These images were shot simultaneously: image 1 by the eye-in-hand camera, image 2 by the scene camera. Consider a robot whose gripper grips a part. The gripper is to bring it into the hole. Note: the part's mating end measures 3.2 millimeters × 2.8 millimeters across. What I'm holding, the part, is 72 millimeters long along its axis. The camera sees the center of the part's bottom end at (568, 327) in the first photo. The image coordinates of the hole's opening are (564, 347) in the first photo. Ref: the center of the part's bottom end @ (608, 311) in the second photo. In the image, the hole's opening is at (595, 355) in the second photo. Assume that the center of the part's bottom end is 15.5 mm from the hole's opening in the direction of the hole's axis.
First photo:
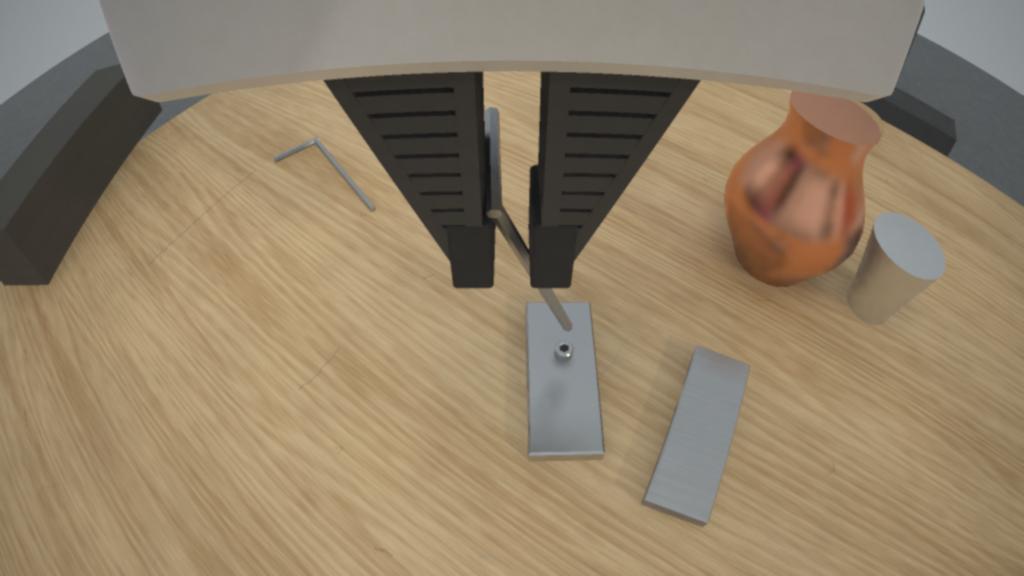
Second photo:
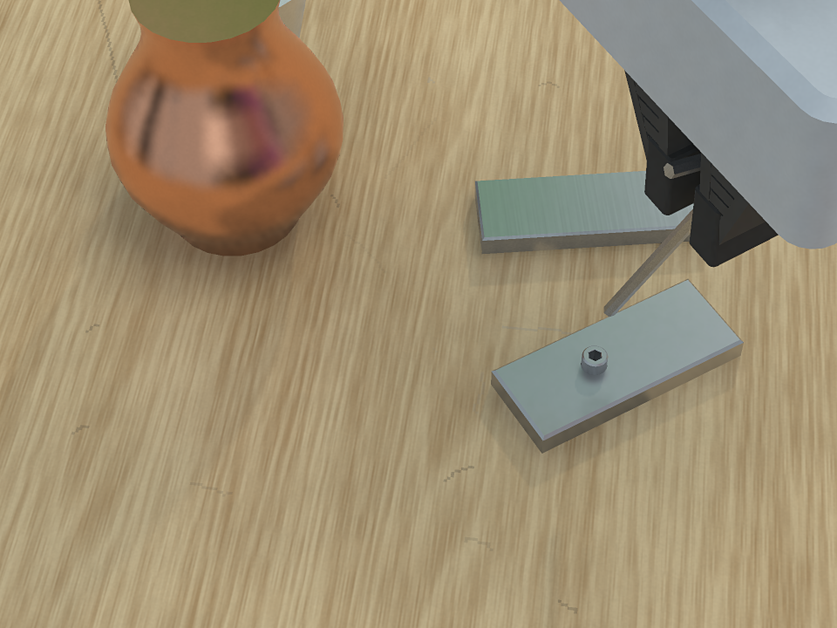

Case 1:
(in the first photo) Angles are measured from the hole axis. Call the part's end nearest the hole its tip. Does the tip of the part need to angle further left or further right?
Further left
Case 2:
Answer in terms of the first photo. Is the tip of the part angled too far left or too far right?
Too far right
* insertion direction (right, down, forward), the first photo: [0.00, 0.62, 0.78]
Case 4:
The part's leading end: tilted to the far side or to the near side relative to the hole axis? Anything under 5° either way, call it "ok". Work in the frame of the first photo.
far side
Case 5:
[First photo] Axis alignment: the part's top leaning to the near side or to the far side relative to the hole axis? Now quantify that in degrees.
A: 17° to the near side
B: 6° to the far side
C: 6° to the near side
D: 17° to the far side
A
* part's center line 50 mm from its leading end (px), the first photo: (523, 254)
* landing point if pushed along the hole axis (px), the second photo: (603, 351)
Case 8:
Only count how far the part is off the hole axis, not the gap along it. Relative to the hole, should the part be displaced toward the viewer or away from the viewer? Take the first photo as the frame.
Away from the viewer
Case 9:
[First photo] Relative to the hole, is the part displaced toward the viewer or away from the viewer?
Toward the viewer
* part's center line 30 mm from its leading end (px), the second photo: (668, 246)
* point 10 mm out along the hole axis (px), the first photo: (566, 330)
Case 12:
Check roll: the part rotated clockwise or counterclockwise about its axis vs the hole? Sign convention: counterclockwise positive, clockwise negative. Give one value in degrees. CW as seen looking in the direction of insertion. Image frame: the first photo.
0
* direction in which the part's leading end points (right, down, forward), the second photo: [-0.34, 0.47, 0.82]
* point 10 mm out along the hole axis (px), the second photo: (598, 329)
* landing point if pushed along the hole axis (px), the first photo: (564, 353)
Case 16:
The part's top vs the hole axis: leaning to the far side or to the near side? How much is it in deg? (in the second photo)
near side, 5°
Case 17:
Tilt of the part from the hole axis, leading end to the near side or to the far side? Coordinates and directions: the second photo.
far side
